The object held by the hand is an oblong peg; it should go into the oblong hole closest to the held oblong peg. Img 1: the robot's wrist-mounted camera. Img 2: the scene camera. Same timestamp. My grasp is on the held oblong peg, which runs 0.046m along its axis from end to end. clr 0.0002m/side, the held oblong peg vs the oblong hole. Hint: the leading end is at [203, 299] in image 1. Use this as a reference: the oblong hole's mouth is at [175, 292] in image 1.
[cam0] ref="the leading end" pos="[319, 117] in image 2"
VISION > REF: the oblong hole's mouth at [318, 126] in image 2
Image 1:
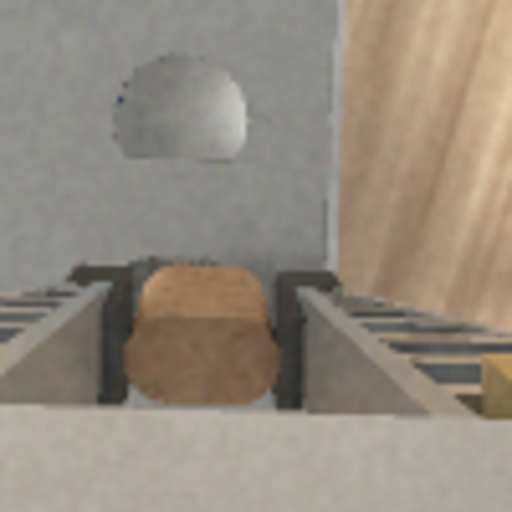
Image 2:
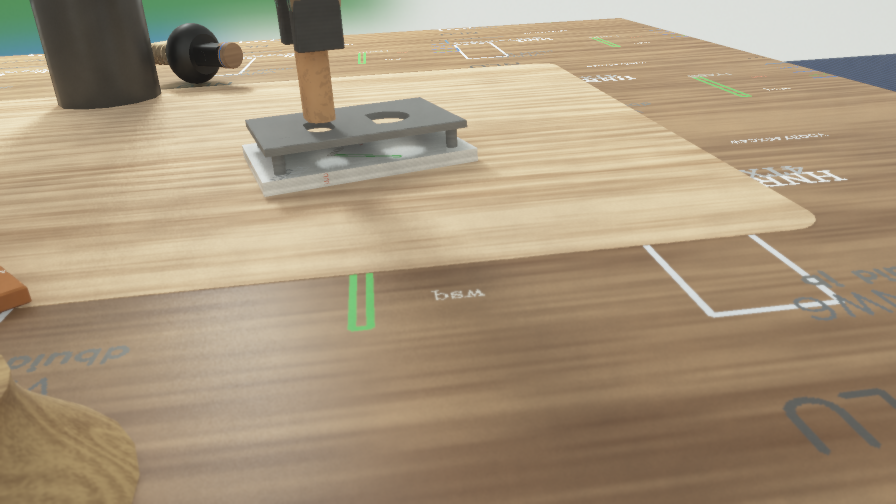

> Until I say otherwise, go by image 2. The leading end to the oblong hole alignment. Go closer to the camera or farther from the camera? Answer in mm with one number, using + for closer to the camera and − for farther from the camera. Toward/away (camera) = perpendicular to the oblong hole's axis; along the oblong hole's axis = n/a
-4.8
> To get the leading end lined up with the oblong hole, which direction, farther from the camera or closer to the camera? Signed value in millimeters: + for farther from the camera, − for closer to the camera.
+4.8
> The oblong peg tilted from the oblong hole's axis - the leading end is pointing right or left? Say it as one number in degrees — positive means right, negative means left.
0
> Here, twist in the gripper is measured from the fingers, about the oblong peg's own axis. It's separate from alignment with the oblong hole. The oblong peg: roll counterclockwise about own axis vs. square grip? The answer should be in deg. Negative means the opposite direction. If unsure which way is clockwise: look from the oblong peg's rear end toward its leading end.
0
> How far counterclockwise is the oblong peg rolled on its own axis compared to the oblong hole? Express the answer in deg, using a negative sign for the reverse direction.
0
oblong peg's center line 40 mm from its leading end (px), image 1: [202, 350]
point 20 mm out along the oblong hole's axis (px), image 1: [172, 314]
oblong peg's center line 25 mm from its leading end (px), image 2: [311, 58]
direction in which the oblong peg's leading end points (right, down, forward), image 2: [0.05, 0.91, 0.40]
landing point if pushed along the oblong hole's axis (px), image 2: [320, 128]
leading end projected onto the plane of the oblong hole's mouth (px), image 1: [203, 295]
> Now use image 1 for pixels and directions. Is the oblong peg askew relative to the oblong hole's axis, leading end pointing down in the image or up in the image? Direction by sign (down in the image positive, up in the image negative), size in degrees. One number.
0
